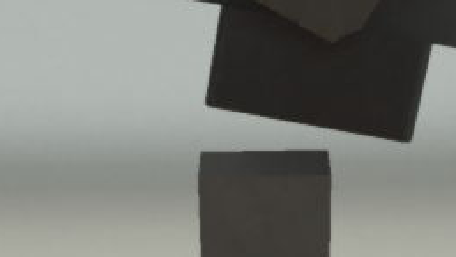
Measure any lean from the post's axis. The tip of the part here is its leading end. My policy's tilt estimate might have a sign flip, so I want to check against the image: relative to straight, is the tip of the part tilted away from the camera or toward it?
The tip is tilted toward the camera.
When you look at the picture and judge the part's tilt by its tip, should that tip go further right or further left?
The tip should go further right.
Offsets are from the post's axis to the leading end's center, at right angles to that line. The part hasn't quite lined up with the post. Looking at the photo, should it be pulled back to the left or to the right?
It should be pulled back to the left.
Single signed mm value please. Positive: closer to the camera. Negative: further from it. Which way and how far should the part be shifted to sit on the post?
-1
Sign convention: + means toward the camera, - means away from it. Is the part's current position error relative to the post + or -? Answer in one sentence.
The error is +.
